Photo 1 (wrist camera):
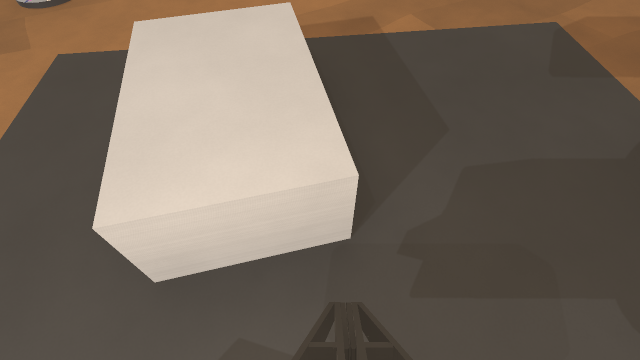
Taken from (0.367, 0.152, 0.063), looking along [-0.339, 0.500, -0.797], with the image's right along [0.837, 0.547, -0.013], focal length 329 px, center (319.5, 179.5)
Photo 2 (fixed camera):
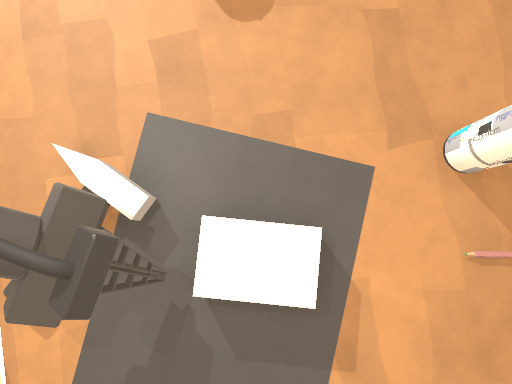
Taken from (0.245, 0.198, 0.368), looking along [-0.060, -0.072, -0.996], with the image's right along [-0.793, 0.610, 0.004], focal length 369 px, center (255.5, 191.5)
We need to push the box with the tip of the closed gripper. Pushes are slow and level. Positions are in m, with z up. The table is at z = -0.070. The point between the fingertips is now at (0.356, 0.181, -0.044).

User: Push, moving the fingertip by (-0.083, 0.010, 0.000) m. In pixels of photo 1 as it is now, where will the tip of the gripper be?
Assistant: (185, 175)

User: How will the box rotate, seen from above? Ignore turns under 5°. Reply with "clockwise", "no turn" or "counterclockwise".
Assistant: clockwise

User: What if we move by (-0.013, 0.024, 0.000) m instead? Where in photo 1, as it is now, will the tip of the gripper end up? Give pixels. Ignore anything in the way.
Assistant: (346, 232)

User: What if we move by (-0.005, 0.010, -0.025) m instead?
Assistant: (344, 299)

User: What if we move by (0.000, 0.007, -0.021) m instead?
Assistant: (352, 309)

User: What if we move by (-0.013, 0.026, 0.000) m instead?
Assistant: (350, 229)
